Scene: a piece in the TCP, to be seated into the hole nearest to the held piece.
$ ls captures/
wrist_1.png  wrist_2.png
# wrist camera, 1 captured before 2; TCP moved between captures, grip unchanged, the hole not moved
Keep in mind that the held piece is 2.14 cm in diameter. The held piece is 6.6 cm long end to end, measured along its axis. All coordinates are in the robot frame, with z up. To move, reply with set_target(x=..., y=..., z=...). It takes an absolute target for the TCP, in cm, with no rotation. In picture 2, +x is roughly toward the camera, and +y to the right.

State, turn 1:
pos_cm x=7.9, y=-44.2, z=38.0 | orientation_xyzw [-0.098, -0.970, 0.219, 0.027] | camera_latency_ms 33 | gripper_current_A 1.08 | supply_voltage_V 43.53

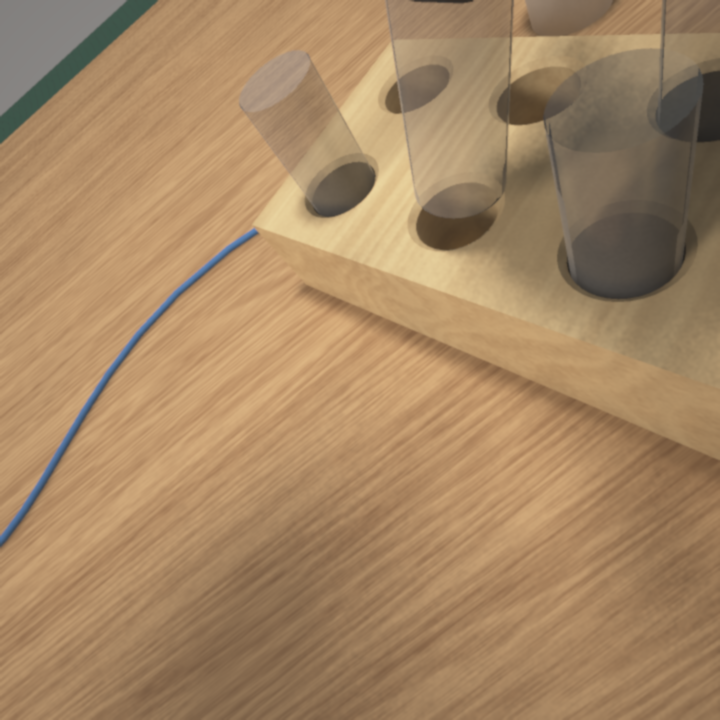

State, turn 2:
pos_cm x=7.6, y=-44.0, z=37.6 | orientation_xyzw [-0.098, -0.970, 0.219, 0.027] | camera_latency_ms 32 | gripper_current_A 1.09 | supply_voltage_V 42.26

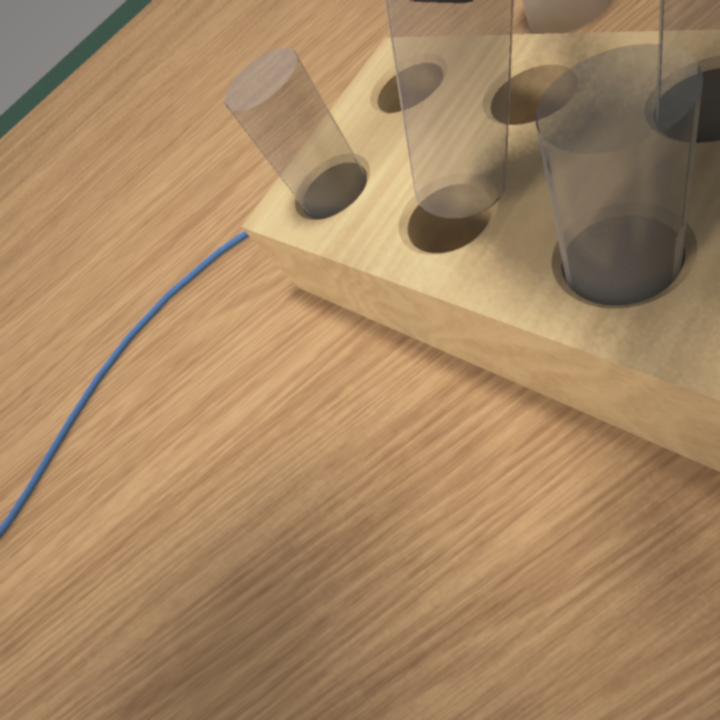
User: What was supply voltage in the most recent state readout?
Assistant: 42.26 V
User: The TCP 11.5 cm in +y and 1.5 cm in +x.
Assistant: set_target(x=9.1, y=-32.5, z=37.6)
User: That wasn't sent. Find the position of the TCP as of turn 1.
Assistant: x=7.9, y=-44.2, z=38.0
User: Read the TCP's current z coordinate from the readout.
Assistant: 37.6 cm
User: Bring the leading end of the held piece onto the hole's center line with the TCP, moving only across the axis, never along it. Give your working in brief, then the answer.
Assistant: Now at x=7.6, y=-44.0, z=37.6
Move by x=-0.1, y=-0.5, z=0.0
x: 7.6 - 0.1 = 7.5
y: -44.0 - 0.5 = -44.5
z: 37.6 + 0.0 = 37.6
So: set_target(x=7.5, y=-44.5, z=37.6)
